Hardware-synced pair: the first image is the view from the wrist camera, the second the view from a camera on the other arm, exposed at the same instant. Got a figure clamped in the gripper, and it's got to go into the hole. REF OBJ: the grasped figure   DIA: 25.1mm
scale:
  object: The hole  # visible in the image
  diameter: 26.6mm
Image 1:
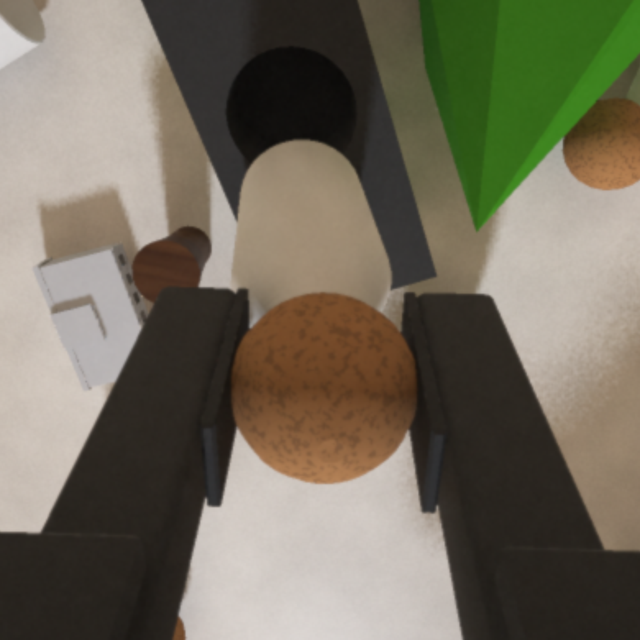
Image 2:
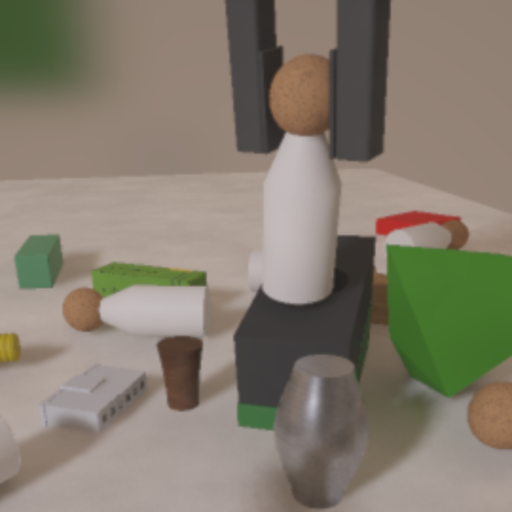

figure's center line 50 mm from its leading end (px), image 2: x=304, y=143
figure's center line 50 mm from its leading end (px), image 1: x=316, y=327
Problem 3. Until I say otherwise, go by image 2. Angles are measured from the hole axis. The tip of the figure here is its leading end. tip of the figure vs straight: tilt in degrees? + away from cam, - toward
+1.8°
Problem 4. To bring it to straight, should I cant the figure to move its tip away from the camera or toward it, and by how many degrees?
Tip toward the camera, 1.8°
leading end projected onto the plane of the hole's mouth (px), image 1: x=301, y=191
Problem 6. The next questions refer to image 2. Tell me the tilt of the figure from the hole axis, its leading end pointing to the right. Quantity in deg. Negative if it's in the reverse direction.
-3.1
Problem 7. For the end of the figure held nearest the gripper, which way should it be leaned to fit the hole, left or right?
left
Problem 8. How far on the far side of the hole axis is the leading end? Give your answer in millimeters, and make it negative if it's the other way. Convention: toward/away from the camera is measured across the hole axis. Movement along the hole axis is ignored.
-15
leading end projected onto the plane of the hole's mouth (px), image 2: x=297, y=298
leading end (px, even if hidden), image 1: x=301, y=198
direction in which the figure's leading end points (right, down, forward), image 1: [-0.06, -0.46, 0.89]
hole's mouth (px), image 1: x=291, y=115
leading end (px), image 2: x=297, y=287
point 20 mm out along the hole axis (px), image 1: x=287, y=142
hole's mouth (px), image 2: x=314, y=280
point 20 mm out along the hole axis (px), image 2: x=314, y=229
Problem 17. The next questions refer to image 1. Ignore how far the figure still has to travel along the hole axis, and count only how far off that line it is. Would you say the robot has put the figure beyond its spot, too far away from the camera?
Yes
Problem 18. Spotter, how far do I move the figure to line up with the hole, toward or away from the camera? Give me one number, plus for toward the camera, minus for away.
+16 mm
